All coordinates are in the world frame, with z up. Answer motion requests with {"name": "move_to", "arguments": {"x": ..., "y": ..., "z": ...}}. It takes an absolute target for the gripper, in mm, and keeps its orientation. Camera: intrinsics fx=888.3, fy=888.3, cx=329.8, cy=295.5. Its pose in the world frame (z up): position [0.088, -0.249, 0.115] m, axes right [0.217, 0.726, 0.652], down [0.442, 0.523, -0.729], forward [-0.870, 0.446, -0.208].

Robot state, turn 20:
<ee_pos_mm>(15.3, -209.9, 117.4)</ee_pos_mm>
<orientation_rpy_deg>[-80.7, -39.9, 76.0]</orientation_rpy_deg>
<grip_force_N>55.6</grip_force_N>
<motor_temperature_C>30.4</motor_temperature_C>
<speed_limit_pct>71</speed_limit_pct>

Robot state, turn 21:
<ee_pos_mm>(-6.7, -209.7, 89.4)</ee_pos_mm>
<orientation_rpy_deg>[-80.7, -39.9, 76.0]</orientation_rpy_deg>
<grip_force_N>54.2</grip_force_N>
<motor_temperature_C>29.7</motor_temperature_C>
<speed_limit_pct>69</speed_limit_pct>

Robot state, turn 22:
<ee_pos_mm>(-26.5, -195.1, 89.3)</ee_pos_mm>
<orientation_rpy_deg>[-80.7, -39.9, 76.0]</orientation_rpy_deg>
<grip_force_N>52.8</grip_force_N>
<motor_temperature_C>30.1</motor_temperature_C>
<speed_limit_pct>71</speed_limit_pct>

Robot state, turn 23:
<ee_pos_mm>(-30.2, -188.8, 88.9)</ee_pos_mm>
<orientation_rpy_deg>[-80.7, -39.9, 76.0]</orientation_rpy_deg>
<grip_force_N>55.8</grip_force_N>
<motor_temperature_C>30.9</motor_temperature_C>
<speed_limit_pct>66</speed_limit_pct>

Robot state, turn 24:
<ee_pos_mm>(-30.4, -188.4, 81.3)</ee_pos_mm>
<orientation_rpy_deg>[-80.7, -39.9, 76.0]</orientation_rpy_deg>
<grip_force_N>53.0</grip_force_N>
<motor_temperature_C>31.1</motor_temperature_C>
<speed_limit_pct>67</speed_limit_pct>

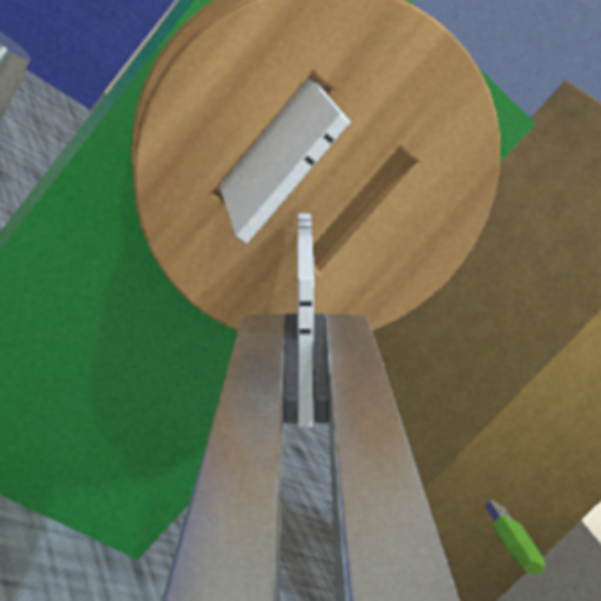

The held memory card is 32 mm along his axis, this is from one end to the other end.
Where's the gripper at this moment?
(-30.4, -188.4, 81.3)

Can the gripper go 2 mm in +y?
{"name": "move_to", "arguments": {"x": -30.4, "y": -186.4, "z": 81.3}}

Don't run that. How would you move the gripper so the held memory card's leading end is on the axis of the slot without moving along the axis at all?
{"name": "move_to", "arguments": {"x": -30.4, "y": -187.8, "z": 96.4}}
